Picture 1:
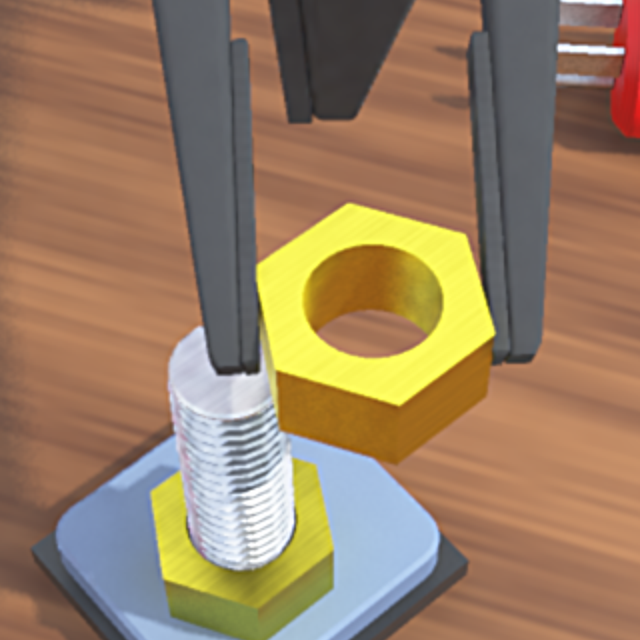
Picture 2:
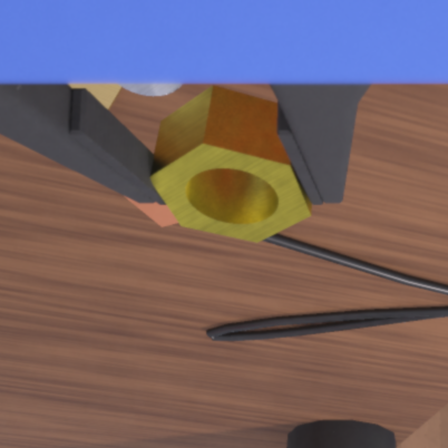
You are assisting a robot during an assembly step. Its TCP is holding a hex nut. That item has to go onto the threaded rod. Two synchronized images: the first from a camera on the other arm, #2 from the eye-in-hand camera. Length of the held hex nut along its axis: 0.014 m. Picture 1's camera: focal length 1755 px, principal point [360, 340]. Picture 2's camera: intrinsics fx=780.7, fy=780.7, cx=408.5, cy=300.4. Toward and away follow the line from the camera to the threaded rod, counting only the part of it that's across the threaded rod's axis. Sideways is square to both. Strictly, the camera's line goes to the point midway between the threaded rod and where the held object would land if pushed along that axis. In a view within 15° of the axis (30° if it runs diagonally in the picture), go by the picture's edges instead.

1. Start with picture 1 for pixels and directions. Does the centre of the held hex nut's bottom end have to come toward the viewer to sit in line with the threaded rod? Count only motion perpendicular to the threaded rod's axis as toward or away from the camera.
No
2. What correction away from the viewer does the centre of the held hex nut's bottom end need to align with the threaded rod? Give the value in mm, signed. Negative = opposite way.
7
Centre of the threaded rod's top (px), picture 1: [227, 367]
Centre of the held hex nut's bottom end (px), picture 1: [371, 365]
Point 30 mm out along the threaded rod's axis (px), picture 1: [214, 226]
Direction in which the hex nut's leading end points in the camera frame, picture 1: [-0.01, 0.57, 0.82]
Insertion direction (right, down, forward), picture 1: [-0.01, 0.56, 0.83]
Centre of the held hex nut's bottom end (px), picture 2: [240, 140]
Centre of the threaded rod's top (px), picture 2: [143, 68]
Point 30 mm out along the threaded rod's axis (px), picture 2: [113, 198]
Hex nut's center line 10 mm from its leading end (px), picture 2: [234, 181]
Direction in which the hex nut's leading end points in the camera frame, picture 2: [0.00, -0.87, 0.50]
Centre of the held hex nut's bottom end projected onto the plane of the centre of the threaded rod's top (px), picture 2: [246, 97]
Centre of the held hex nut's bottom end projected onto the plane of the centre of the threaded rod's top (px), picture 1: [369, 411]
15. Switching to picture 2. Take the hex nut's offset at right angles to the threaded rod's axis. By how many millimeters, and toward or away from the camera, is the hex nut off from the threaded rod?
1 mm away from the camera.
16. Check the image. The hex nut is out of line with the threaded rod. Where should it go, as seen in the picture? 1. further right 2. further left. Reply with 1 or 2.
2
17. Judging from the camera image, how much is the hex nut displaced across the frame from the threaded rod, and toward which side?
20 mm toward the right
